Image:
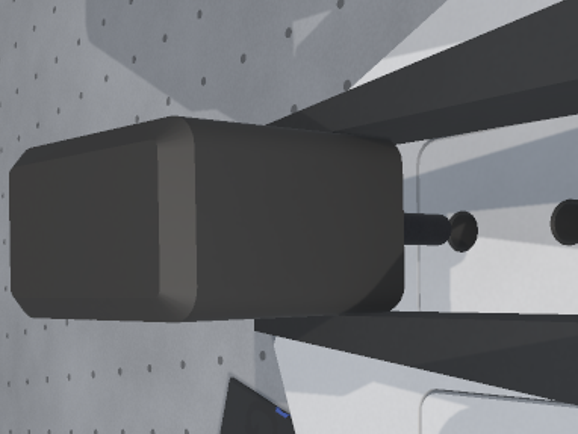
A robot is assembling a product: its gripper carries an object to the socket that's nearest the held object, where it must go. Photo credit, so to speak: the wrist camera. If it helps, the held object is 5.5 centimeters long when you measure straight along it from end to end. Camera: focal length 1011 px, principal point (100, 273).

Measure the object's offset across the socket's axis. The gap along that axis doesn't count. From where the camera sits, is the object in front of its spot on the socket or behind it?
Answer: behind
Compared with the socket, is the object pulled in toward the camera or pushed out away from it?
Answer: Pushed out
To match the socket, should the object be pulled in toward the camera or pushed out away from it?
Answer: Pulled in
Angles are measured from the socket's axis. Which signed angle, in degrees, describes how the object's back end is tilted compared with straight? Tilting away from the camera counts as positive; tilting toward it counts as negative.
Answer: -9°
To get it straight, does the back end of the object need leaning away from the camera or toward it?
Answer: Away from the camera
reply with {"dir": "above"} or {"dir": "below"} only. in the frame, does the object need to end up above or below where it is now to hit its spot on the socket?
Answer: {"dir": "above"}
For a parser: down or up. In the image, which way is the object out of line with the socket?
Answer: down
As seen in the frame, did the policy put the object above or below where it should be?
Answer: Below
